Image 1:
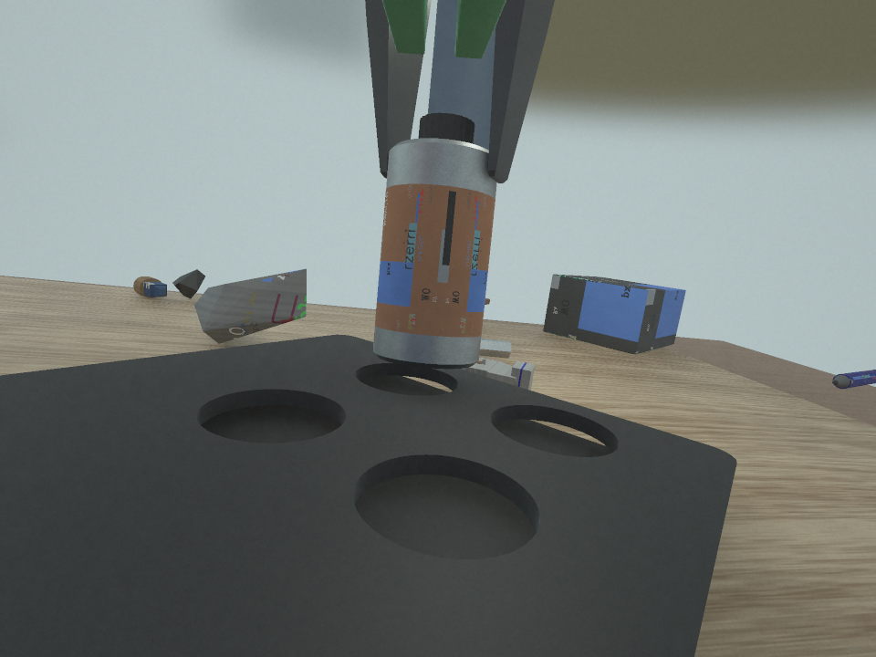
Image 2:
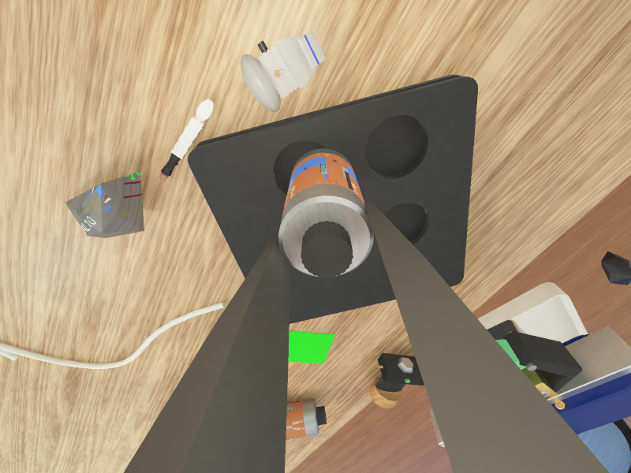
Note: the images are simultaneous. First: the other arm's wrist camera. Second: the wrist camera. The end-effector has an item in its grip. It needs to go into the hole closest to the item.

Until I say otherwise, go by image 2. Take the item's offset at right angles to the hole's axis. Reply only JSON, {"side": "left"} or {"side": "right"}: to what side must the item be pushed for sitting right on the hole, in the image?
{"side": "left"}
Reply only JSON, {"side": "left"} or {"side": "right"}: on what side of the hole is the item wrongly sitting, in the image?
{"side": "right"}
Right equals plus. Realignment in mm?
-11.3 mm
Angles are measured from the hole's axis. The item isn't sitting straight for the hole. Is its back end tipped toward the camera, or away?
Toward
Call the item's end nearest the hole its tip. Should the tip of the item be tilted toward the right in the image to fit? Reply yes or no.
no
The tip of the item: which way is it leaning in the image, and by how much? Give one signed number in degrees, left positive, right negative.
-5°
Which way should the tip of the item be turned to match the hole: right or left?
Left
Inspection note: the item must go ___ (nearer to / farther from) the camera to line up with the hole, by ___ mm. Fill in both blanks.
Nearer to, 3.7 mm
